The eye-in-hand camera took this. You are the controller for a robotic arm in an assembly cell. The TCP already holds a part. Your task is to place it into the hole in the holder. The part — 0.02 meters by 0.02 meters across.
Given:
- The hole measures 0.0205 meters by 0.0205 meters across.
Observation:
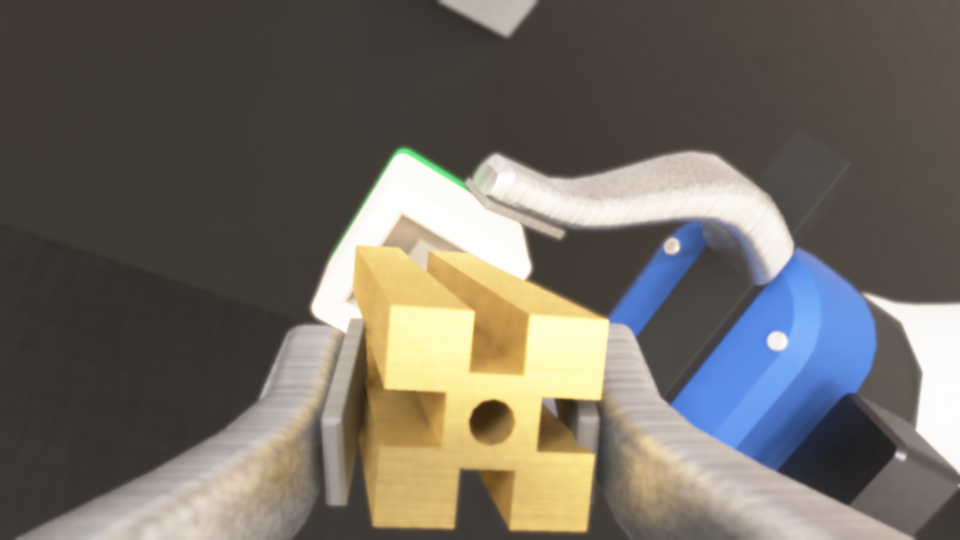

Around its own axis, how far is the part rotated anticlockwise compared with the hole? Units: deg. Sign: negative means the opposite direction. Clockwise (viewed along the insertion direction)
25.8
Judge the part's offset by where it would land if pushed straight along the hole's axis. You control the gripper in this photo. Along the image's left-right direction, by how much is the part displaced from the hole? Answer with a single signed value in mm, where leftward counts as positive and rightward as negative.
+1.7 mm
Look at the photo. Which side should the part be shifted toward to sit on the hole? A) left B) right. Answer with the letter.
B
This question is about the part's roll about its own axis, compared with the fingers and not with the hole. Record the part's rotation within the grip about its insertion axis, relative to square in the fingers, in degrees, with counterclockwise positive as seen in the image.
-5.4°
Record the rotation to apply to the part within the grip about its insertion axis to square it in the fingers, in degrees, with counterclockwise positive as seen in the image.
+5.4°
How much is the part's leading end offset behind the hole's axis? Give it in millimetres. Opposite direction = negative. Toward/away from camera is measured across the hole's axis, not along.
-0.5
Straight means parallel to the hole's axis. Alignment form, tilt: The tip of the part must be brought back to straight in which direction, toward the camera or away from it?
The tip must be brought back 16.2° toward the camera.
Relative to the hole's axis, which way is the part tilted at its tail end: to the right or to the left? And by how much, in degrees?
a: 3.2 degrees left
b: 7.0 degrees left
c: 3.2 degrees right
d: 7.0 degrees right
d
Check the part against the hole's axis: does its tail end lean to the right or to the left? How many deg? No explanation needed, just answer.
7.0 degrees right
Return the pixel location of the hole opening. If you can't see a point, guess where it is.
(420, 288)
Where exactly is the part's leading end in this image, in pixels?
(408, 306)
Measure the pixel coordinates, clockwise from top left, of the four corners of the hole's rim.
(401, 215), (497, 271), (438, 356), (344, 304)
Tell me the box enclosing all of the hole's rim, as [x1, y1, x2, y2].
[344, 215, 497, 356]
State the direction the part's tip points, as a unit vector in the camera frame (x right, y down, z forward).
[-0.17, -0.09, 0.98]
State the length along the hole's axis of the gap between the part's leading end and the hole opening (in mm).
10.1
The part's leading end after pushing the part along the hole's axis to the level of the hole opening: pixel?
(411, 284)
